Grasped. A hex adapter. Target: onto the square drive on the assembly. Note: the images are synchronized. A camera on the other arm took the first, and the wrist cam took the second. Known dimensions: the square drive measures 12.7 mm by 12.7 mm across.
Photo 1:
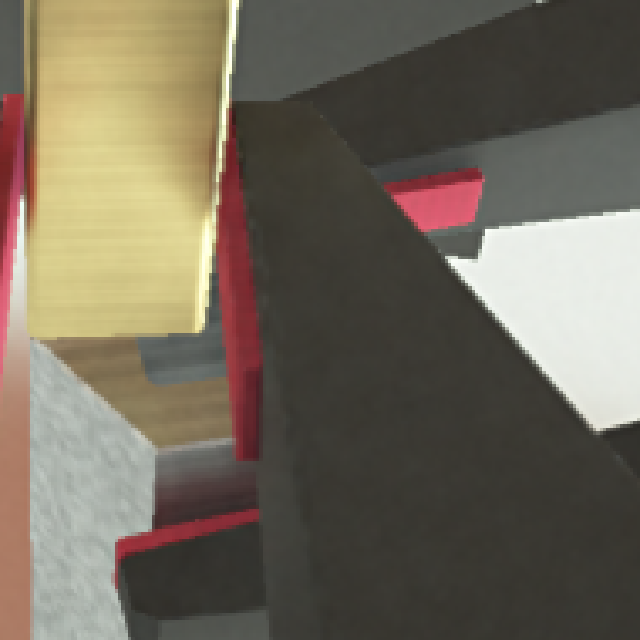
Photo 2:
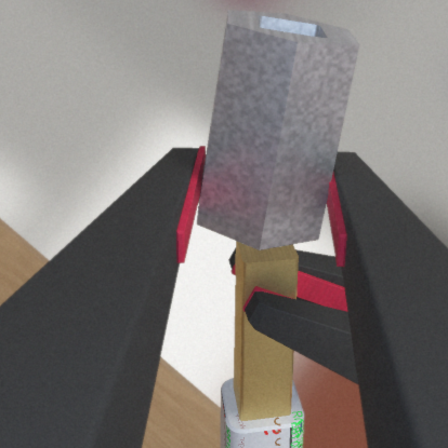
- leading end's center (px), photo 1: x=214, y=312
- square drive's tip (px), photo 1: x=112, y=262
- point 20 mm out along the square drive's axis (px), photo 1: x=104, y=414
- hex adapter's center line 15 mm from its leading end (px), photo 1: x=205, y=439
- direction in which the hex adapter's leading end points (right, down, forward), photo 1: [0.05, -0.81, -0.59]
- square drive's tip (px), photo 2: x=266, y=246
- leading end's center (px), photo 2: x=256, y=216
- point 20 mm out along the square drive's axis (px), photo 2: x=269, y=166
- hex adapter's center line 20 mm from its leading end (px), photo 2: x=272, y=129
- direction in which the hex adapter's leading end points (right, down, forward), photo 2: [-0.17, 0.95, 0.27]
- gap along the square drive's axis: 12 mm
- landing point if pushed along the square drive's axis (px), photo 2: x=255, y=267
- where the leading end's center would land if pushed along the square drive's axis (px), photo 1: x=224, y=215
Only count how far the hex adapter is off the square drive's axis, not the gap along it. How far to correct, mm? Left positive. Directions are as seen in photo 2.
-2 mm
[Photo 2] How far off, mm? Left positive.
2 mm
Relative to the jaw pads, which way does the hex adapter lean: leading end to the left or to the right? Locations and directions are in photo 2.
left
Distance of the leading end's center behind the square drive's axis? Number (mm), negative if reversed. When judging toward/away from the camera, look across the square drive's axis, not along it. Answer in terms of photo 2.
-9
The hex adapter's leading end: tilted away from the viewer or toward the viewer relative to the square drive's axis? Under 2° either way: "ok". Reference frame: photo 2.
ok
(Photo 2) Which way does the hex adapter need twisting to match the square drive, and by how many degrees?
Counterclockwise, 8°
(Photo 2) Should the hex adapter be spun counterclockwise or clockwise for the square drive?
Counterclockwise
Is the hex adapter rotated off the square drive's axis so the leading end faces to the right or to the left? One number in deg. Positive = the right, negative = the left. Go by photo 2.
-8
